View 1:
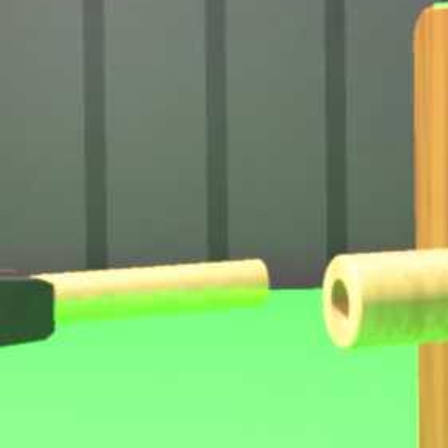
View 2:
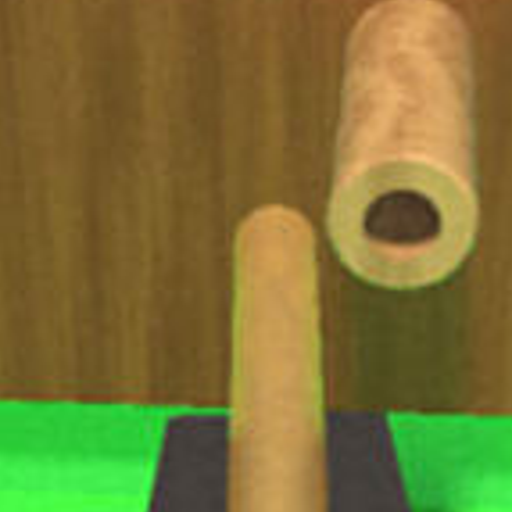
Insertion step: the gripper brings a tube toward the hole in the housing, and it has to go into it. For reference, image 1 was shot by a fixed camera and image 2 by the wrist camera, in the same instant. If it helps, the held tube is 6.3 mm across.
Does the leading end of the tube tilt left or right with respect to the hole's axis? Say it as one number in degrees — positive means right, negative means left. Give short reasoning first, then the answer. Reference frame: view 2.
Leading end at (275, 242)
30 mm back along its center line: (277, 448)
If it were straight, that would be at (243, 447)
The difference has a component of 34.0 px right
At about 14.99 px/mm, that's 34.0 / 14.99 = 2.3 mm
Its back end leans asin(2.3 / 30) = 4° that way, so its leading end points left
Answer: -4
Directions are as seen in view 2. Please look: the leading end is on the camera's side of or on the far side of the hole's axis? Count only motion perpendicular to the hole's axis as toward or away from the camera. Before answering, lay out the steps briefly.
View 2: leading end at (275, 242), hole at (402, 224)
View 1: leading end at (258, 283), hole at (340, 302)
Let g be the gap along the axis, d the offset away from view 2's camera, and s the offset to the right in view 2
s ≈ -10.0 mm
In view 2 it looks 1.7 mm out along the axis: 0.45 g + 0.89 d + 0.06 s = 1.7
In view 1 it looks 10.7 mm out along the axis: 0.92 g + 0.08 d - 0.38 s = 10.7
Solving: g = 7.6 mm, d = -1.3 mm
Answer: camera's side
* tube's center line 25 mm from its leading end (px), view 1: (78, 297)
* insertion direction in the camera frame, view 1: [0.88, -0.02, 0.48]
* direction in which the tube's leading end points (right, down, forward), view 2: [0.04, -0.55, 0.83]
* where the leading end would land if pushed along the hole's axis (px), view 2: (281, 199)
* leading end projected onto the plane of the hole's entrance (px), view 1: (311, 279)
